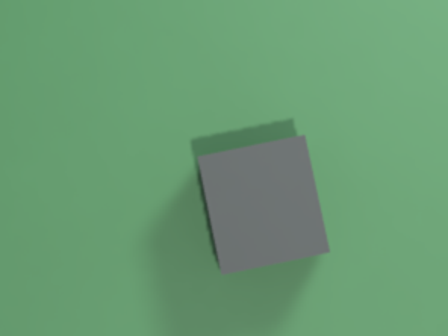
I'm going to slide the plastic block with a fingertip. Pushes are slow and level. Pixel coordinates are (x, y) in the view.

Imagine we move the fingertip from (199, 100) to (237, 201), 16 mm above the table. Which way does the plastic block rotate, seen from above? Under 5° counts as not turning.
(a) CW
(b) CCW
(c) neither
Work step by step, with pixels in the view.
In the view, it goes mostly down.
The center of mass is at (262, 206).
The push's line passes left of the center of mass.
Pushing down, left of the center of mass, turns it counterclockwise.
Answer: b
